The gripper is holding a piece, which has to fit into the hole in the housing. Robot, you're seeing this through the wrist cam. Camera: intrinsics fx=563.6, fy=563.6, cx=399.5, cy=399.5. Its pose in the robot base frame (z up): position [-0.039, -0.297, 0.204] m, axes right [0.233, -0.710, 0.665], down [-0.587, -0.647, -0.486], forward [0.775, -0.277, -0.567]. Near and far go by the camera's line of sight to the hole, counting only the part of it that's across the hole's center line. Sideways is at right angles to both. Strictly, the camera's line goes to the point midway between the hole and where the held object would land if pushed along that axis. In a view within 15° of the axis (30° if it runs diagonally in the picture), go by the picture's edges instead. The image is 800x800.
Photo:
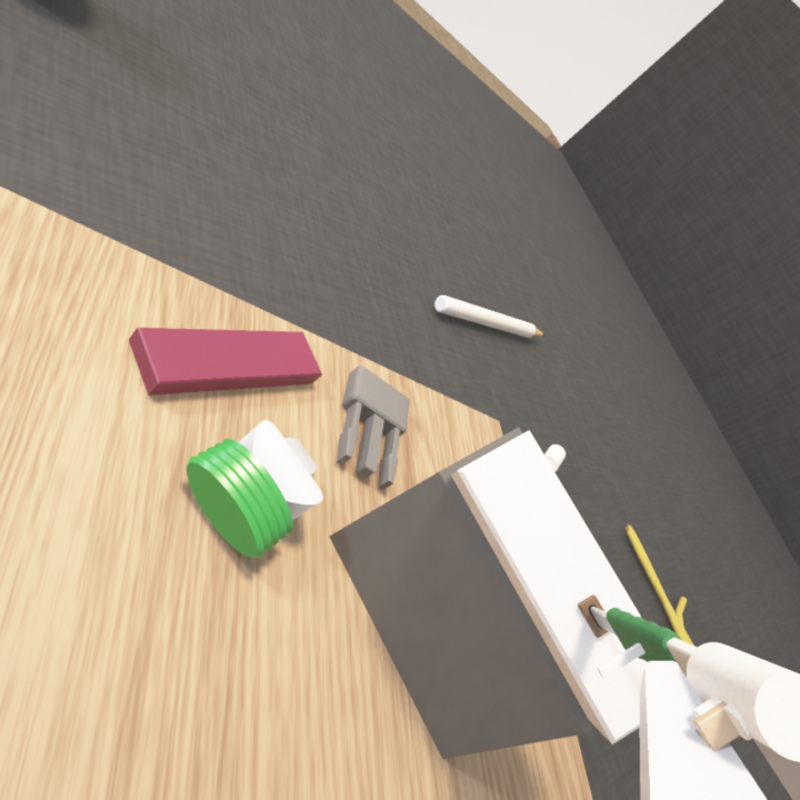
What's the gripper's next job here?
It's lined up and straight, so guide it straight in.
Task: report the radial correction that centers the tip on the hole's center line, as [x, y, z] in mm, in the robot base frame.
[0.0, 0.0, 0.0]
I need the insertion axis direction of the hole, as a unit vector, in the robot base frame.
[0.64, -0.40, -0.66]
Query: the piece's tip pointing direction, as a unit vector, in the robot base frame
[0.64, -0.40, -0.66]
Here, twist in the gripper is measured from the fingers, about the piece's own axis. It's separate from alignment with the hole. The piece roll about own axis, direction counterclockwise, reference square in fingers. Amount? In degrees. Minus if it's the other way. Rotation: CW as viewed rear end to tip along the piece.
29
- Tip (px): (597, 616)
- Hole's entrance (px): (597, 616)
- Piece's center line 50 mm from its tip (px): (699, 668)
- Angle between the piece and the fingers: 30 degrees
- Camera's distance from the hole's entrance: 16.4 cm
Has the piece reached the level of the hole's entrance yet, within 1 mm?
Yes
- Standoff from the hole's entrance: 0.0002 m
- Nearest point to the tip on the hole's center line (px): (597, 616)
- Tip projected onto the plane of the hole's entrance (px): (597, 616)
